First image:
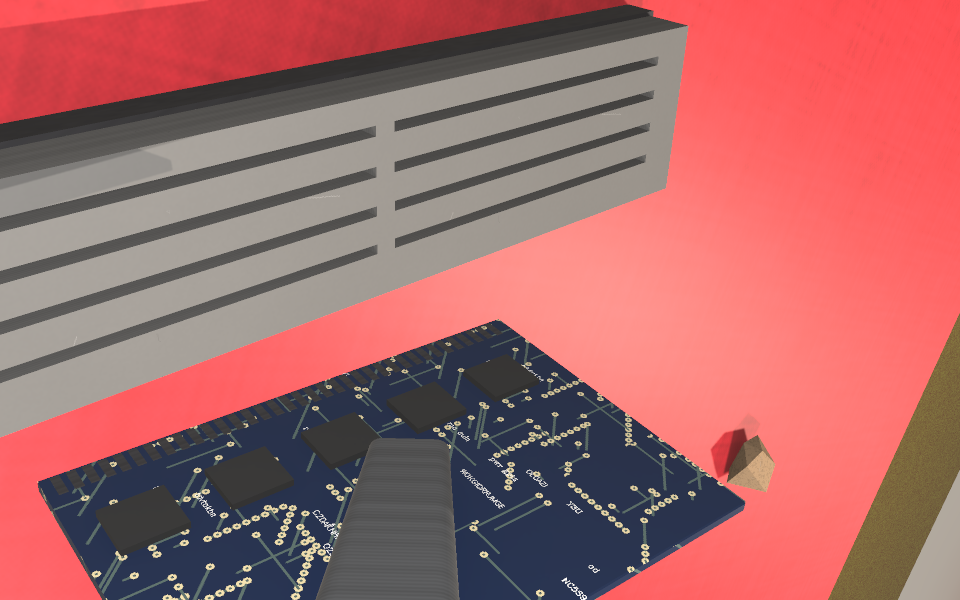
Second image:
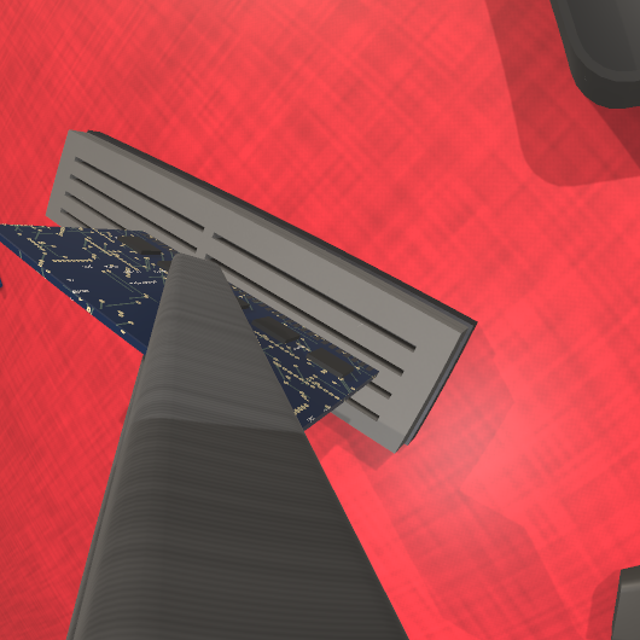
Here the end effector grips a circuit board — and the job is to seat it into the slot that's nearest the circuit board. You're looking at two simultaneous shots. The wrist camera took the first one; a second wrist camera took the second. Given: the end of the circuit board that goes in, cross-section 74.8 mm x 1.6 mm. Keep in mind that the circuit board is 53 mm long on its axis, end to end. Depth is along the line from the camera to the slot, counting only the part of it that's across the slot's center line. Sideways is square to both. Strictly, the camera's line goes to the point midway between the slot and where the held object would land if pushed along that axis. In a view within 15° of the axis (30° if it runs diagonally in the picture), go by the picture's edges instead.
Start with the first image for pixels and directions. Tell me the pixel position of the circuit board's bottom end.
(300, 392)
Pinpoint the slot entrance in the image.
(196, 310)
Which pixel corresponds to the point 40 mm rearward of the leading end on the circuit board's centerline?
(467, 561)
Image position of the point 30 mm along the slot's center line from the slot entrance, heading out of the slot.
(297, 389)
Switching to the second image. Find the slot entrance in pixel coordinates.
(305, 287)
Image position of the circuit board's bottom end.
(248, 296)
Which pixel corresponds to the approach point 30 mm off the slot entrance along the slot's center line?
(250, 296)
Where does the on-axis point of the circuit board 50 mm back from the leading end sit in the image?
(110, 315)
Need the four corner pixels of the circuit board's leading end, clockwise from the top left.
(147, 233), (373, 367), (370, 373), (145, 238)
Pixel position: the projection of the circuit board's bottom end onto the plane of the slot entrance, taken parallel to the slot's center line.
(305, 287)
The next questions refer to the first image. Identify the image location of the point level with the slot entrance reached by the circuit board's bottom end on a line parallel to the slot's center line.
(196, 310)
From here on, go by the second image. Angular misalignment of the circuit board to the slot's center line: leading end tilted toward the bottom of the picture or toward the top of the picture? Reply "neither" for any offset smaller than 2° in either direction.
neither
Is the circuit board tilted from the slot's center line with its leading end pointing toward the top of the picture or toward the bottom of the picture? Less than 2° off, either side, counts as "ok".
ok
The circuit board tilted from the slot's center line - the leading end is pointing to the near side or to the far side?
Far side
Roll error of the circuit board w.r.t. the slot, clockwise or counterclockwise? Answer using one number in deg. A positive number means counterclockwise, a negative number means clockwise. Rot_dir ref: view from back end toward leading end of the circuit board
-1
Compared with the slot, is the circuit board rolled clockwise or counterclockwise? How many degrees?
Clockwise, 1°
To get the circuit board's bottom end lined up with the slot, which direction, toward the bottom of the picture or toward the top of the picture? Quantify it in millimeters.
Up, 0.1 mm
